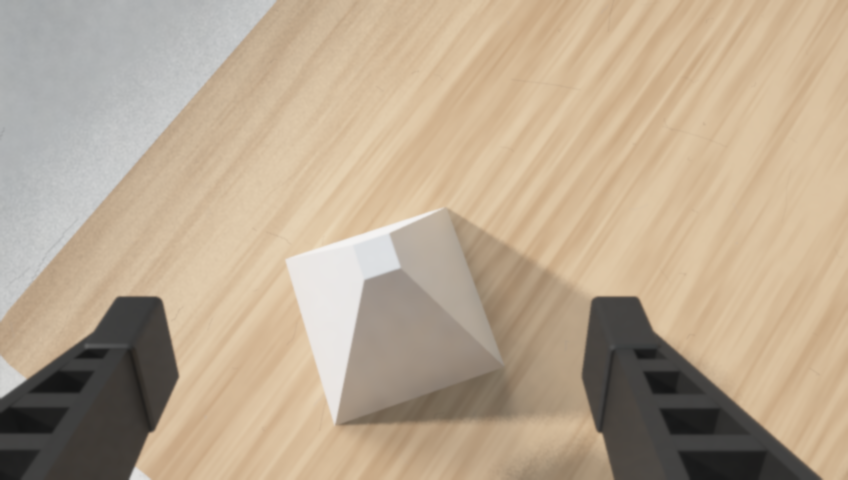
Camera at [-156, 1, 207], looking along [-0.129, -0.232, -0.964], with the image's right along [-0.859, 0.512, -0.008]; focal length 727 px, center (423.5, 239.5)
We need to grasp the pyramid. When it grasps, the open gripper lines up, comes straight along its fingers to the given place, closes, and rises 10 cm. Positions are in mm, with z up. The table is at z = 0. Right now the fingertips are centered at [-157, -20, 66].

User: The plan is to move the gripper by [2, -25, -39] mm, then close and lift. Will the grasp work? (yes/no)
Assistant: yes
